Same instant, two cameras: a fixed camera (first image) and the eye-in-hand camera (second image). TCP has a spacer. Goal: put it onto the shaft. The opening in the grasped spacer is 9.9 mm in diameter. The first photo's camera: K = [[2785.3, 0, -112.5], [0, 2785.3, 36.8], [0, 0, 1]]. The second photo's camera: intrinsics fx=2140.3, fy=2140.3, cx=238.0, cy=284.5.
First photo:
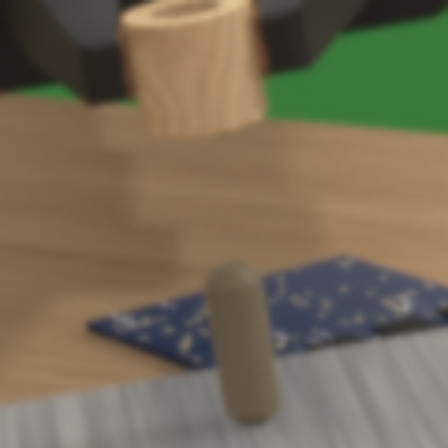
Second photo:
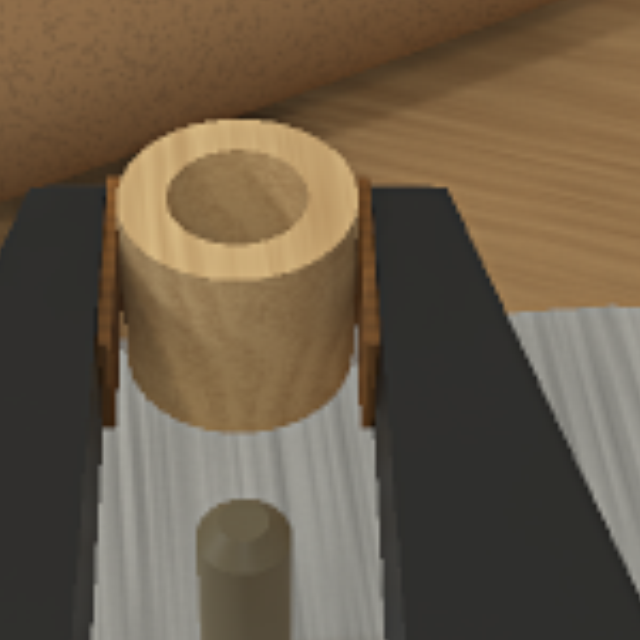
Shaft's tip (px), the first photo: (229, 266)
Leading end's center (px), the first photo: (205, 120)
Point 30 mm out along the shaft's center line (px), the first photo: (193, 53)
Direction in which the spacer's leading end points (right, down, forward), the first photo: [0.19, 0.96, 0.20]
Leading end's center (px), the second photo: (240, 352)
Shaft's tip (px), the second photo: (243, 521)
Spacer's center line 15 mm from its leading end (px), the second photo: (237, 202)
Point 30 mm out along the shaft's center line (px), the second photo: (238, 254)
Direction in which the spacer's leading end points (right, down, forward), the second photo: [0.01, 0.72, 0.70]
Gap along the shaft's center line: 21 mm
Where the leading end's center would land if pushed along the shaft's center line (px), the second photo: (243, 527)
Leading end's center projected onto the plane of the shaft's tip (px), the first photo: (229, 264)
